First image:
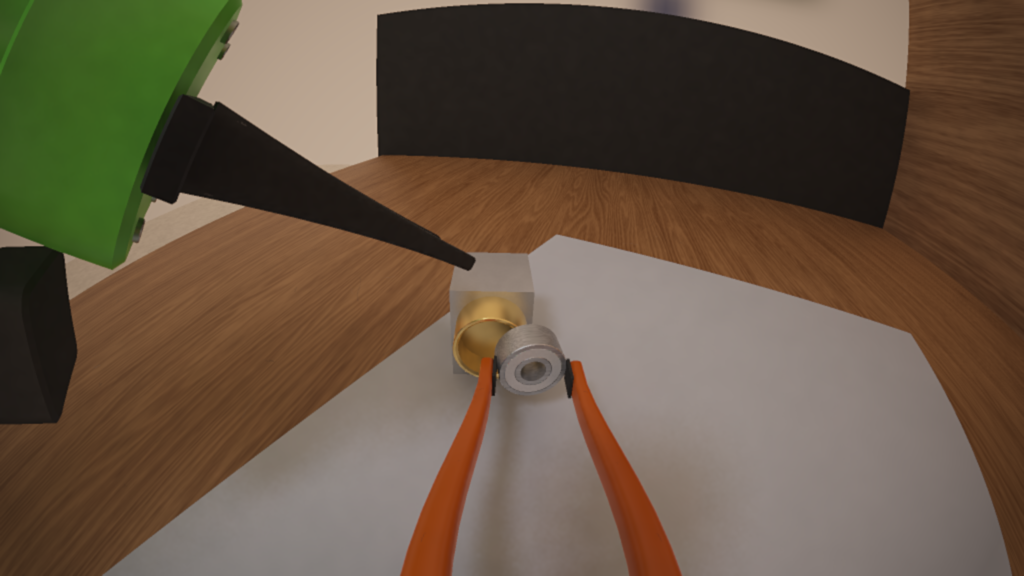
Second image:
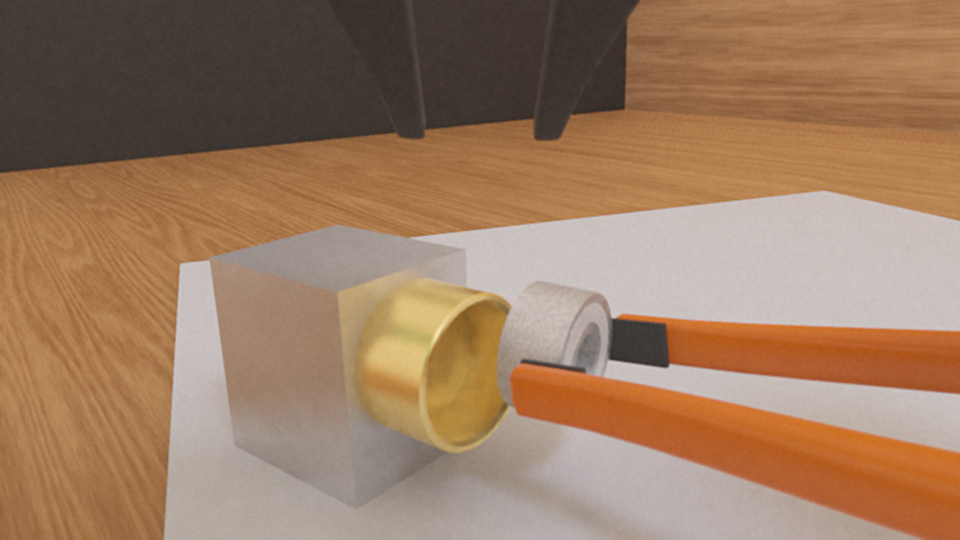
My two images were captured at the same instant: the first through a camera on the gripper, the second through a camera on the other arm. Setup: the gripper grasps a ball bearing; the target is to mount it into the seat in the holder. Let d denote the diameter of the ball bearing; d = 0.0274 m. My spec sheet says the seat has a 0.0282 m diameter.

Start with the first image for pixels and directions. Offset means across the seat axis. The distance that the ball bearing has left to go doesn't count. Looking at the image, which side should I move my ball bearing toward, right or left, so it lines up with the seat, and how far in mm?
Left, 15.1 mm

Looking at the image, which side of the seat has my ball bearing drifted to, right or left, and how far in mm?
Right, 15.1 mm

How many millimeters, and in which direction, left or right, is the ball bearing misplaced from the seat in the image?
15.1 mm, right

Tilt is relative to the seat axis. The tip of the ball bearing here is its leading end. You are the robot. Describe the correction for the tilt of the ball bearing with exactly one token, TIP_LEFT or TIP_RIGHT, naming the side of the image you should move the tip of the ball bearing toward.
TIP_RIGHT

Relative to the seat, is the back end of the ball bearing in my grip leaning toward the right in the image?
Yes

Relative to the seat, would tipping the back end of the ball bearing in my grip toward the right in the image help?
No

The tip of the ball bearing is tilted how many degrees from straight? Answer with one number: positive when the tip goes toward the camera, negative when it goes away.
+3°

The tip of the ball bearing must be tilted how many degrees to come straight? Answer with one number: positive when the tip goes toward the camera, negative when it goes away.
-3°

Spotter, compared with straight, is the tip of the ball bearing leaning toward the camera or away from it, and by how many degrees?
Toward the camera, 3°
